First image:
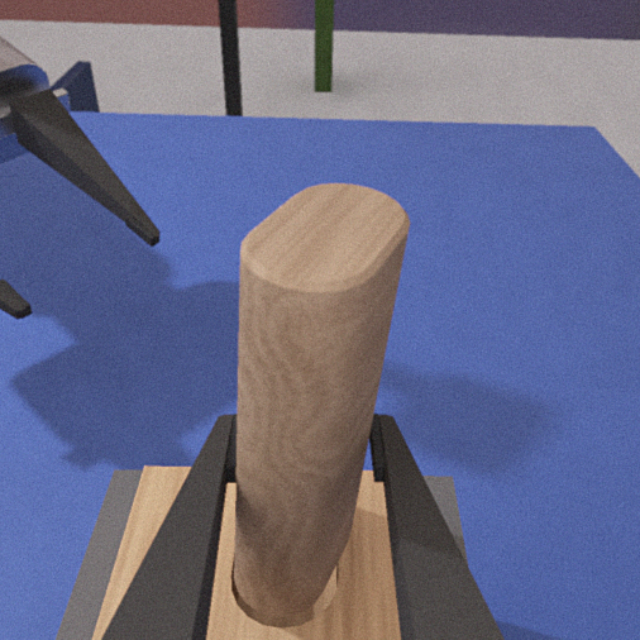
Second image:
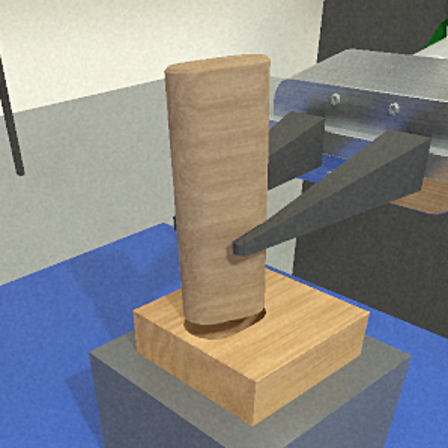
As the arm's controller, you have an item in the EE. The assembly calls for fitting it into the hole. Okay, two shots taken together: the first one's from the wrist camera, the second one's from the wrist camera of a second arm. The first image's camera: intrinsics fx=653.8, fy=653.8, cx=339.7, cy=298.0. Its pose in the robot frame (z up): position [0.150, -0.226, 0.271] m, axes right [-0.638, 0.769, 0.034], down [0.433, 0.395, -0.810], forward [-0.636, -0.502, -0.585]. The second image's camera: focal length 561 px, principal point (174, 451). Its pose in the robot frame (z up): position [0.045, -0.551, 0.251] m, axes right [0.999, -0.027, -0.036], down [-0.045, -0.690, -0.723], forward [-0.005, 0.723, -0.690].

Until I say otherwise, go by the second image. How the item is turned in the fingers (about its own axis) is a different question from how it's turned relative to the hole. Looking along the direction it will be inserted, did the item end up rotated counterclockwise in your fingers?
No

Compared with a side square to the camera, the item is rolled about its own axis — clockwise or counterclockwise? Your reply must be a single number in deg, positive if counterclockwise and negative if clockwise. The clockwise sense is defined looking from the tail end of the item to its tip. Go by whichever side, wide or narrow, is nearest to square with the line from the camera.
+20.3

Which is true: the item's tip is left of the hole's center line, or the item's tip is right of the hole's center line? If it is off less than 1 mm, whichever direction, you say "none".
none

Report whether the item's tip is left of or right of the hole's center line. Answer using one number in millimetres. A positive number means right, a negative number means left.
-0.6

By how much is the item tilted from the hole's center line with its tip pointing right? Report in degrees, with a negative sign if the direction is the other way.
+3.0

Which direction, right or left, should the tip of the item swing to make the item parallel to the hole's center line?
left

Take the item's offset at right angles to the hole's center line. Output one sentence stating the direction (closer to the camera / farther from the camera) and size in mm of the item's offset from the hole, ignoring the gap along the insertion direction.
The item is 2.9 mm farther from the camera.

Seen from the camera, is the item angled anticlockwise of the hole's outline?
No

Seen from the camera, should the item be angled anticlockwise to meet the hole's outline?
Yes

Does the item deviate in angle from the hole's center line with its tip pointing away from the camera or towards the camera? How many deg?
towards, 2.8 degrees

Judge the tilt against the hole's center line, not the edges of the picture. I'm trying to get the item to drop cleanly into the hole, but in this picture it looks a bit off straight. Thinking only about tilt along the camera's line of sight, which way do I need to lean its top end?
Toward the camera
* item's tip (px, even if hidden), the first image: (295, 549)
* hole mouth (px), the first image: (286, 547)
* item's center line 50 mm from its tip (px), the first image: (308, 425)
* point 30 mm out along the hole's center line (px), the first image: (285, 479)
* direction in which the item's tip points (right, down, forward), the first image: [-0.10, 0.81, 0.58]
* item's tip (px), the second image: (224, 311)
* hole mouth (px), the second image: (225, 317)
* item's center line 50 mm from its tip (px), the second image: (221, 207)
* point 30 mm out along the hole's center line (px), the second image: (226, 259)
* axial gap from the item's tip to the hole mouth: 1.7 mm
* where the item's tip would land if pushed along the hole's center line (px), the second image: (224, 314)
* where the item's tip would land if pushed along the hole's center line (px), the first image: (295, 553)

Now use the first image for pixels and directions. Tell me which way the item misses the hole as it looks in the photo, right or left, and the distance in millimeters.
Right, 2.3 millimeters

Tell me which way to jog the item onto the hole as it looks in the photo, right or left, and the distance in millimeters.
Left, 2.3 millimeters
